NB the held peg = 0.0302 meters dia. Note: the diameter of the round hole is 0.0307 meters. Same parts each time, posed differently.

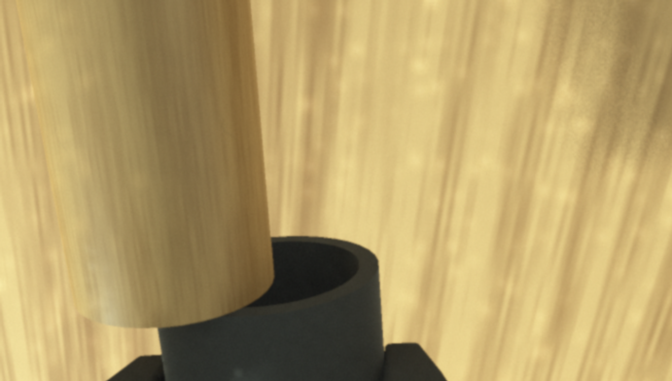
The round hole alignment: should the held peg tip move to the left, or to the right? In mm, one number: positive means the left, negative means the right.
-14

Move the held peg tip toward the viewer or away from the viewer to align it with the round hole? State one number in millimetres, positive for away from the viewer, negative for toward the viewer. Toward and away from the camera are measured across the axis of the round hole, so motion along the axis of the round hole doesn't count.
3

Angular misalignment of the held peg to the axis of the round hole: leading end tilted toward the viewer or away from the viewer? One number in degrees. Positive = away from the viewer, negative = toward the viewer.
3

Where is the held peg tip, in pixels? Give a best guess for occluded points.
[177, 283]

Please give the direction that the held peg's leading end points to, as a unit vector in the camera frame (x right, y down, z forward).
[0.01, 0.94, 0.35]

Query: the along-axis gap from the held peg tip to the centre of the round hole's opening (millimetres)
1 mm

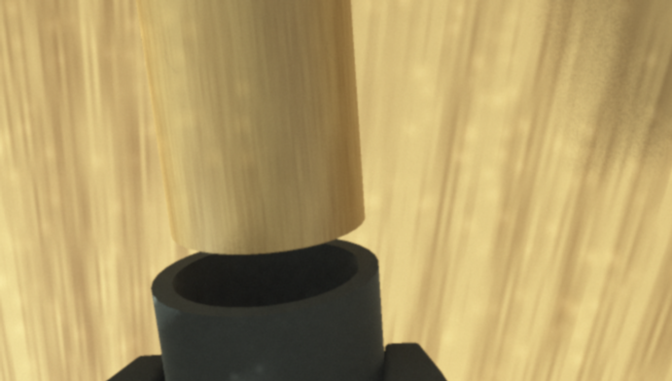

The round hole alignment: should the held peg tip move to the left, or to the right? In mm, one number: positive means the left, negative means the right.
1

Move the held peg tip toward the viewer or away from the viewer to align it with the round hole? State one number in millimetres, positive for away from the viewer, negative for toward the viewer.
4

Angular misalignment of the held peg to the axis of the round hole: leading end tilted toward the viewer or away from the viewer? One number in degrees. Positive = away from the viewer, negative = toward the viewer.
0

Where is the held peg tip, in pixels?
[270, 222]

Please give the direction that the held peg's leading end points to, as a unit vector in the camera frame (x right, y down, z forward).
[0.04, 0.95, 0.31]

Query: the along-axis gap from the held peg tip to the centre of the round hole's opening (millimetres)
9 mm

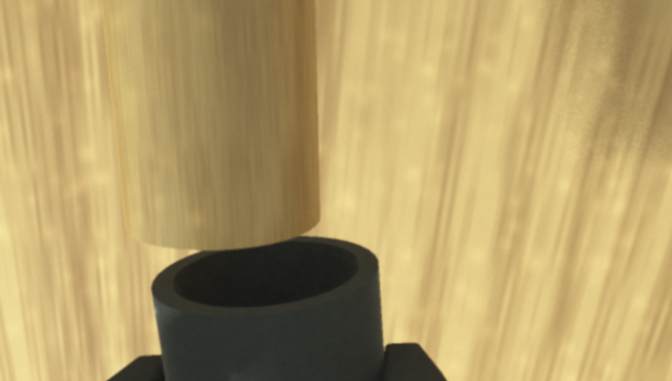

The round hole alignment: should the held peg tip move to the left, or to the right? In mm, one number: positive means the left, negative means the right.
-6

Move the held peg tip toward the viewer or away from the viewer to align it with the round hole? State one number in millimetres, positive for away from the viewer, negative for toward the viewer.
1

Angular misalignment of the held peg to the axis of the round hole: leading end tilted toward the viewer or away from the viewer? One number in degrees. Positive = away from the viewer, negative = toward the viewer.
1

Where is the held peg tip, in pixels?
[225, 219]

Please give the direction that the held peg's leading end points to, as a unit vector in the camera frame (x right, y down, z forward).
[-0.02, 0.95, 0.31]

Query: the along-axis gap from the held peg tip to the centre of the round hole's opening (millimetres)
10 mm

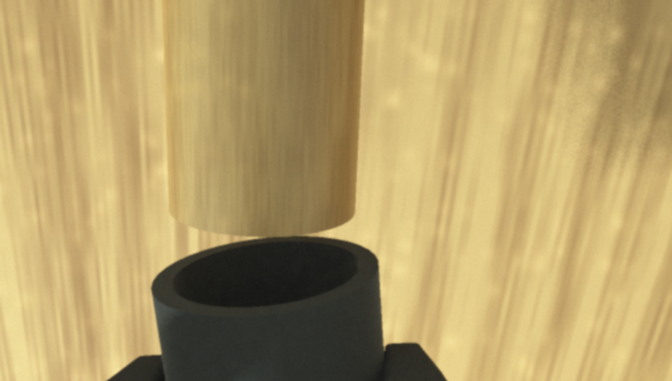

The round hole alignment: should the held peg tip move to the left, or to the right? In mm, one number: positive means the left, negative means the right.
1

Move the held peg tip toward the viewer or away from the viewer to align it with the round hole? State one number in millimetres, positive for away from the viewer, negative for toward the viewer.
-2

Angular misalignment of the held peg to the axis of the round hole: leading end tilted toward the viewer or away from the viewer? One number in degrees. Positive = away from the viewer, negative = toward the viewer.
2

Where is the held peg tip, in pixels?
[264, 207]

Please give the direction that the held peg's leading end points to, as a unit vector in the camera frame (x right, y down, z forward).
[-0.07, 0.95, 0.31]

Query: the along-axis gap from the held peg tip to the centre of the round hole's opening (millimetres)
10 mm

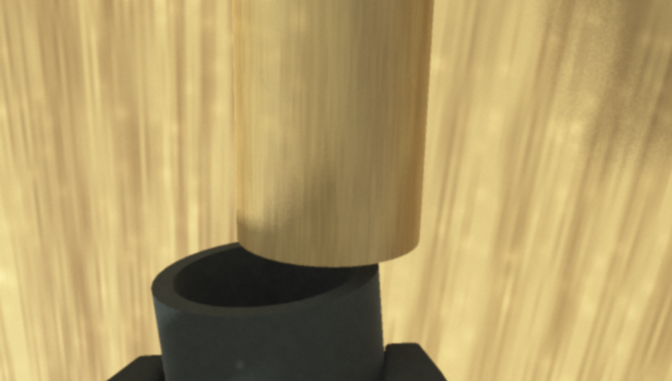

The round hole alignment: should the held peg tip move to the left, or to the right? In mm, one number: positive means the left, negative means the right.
11

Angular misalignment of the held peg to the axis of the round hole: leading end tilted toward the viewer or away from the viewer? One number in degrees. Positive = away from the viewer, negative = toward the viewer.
1

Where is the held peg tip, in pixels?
[329, 234]

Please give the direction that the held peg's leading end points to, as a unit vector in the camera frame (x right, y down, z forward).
[-0.05, 0.95, 0.31]

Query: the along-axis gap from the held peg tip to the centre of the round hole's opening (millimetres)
5 mm

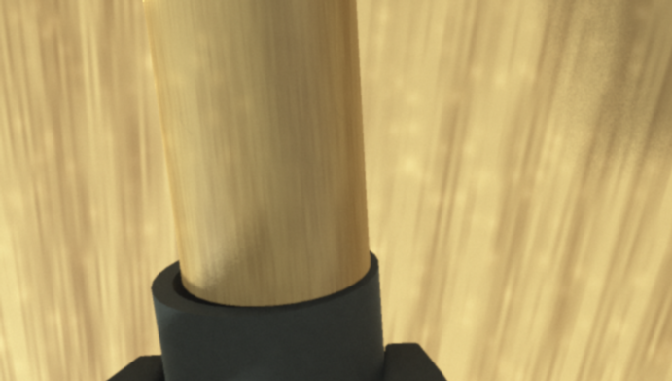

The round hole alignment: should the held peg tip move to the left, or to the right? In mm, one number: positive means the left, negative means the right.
2

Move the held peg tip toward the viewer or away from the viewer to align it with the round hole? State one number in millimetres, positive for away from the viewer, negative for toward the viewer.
3

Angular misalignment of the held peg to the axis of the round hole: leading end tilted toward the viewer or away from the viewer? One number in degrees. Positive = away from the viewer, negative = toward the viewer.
1

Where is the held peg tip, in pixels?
[278, 267]

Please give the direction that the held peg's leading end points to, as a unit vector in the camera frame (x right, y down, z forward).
[0.03, 0.95, 0.32]

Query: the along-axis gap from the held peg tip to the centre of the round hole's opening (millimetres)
1 mm

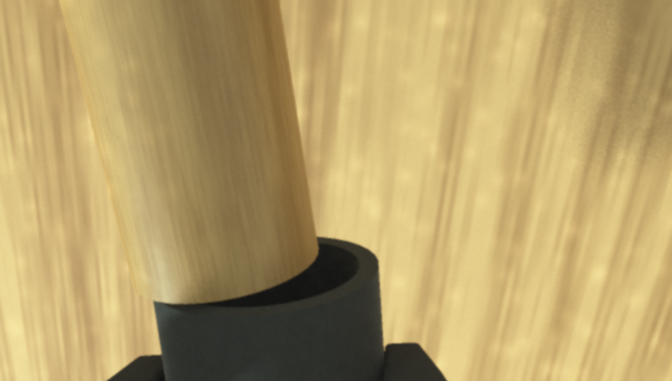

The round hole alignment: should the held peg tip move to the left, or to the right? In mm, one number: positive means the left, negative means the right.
-6

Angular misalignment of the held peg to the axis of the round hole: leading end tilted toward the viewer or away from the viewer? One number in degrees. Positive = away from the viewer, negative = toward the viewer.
2

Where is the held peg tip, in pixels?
[227, 262]

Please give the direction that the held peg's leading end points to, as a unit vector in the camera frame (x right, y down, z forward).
[0.10, 0.93, 0.35]

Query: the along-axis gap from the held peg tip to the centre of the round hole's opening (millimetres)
2 mm
